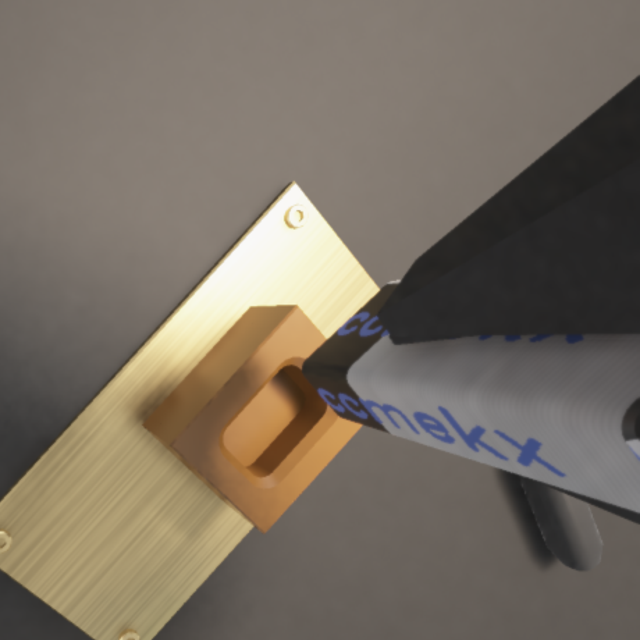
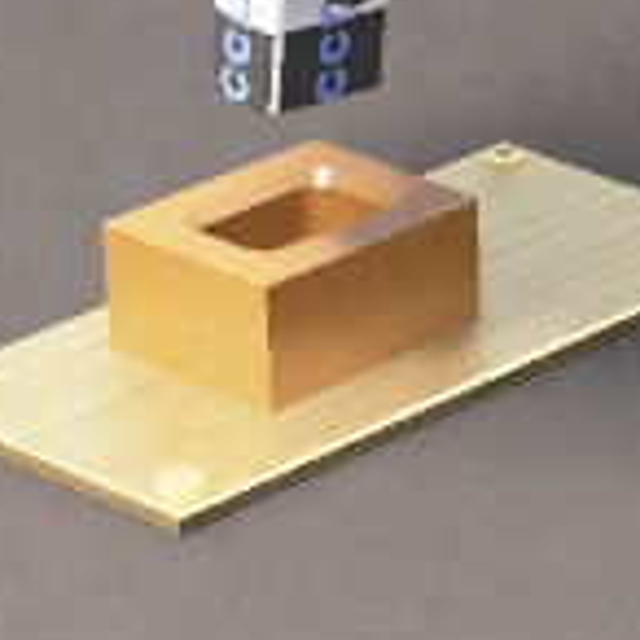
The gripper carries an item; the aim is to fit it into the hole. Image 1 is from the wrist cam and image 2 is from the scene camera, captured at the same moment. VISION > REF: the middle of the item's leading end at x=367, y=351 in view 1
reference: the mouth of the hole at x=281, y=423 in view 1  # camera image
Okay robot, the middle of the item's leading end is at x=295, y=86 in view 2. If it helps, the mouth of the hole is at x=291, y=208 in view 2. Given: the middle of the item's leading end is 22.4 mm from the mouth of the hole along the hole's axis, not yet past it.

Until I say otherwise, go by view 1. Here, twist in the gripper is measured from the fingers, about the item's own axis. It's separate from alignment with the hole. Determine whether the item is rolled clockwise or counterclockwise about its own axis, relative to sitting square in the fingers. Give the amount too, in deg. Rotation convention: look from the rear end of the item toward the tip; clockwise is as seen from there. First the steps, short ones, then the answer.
Across its tip, its midline runs from x=319, y=395 to x=416, y=305
Square in the fingers, that would run from x=319, y=395 to x=416, y=306
So it's rolled about 0°
Final answer: 0°
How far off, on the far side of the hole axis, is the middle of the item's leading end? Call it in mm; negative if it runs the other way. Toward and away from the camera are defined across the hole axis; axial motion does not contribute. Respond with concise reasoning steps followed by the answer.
View 1: tip at x=367, y=351, hole at x=281, y=423
View 2: tip at x=295, y=86, hole at x=291, y=208
Let g be the gap along the axis, d the offset away from view 1's camera, and s the offset downward in view 1
s ≈ -15.0 mm
In view 1 it looks 6.9 mm out along the axis: 0.59 g + 0.8 d + 0.1 s = 6.9
In view 2 it looks 14.4 mm out along the axis: 0.92 g + 0.12 d + 0.37 s = 14.4
Solving: g = 22.5 mm, d = -6.1 mm
Final answer: -6.1
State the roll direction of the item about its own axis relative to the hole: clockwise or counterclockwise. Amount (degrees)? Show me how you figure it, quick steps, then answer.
Across its tip, its midline runs from x=319, y=395 to x=416, y=305
Matched to the hole, that would run from x=321, y=398 to x=413, y=303
So it's rolled about 3° clockwise
Final answer: 3° clockwise
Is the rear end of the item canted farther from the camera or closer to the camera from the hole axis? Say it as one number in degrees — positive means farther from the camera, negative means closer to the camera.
-6
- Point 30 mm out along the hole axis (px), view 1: x=414, y=473
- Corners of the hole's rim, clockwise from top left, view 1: x=295, y=358, x=339, y=406, x=267, y=486, x=220, y=441
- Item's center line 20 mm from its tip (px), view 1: x=500, y=362
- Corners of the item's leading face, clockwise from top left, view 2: x=204, y=86, x=323, y=54, x=386, y=86, x=266, y=119
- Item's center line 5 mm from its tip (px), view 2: x=298, y=47
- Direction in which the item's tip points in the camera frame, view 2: [-0.10, 0.90, 0.43]
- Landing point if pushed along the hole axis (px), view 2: x=302, y=260
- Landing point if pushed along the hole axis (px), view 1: x=276, y=342
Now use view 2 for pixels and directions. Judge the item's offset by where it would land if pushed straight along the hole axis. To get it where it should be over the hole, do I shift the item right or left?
left
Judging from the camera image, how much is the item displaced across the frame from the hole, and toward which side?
1.1 mm toward the right
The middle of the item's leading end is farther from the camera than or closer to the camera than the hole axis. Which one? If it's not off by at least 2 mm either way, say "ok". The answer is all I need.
Closer
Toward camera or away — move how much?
16.0 mm away from the camera.
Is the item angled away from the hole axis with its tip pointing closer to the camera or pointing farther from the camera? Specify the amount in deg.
1° farther
